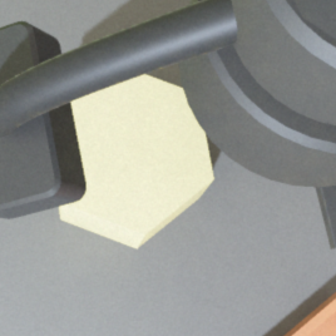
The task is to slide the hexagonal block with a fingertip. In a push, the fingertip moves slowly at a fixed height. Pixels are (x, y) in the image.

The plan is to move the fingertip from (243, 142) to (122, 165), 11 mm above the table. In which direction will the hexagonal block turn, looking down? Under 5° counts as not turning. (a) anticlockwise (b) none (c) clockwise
b
